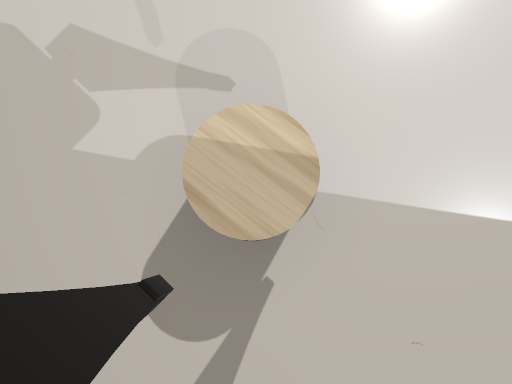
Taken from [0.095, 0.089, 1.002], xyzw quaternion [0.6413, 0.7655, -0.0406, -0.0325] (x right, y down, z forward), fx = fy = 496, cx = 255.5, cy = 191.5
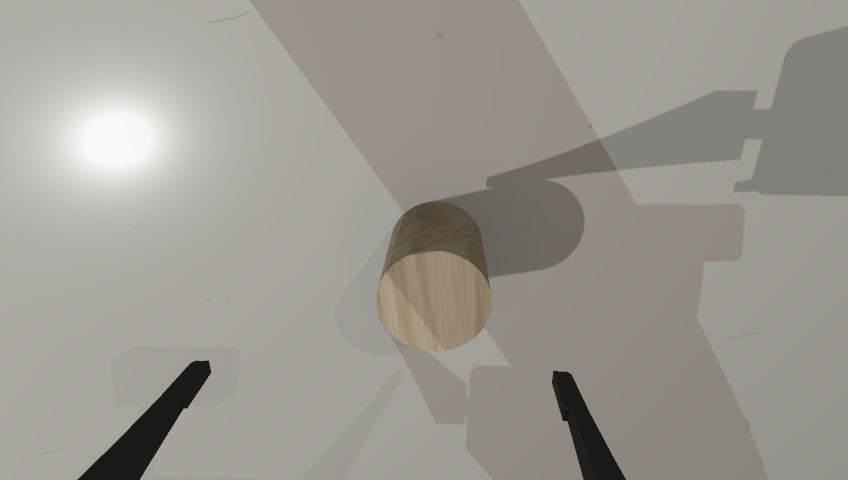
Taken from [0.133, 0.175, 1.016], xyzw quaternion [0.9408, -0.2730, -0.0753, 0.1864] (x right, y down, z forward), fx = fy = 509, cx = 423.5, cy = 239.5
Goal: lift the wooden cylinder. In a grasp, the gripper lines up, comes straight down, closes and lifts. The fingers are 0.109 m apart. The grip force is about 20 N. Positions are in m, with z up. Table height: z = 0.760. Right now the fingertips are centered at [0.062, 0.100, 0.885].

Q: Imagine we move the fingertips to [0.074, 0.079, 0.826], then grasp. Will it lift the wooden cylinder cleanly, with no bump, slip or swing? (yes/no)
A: no

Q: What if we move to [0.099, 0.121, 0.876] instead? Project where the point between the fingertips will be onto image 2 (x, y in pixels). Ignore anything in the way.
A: [443, 252]

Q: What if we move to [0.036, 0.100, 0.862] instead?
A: [329, 362]
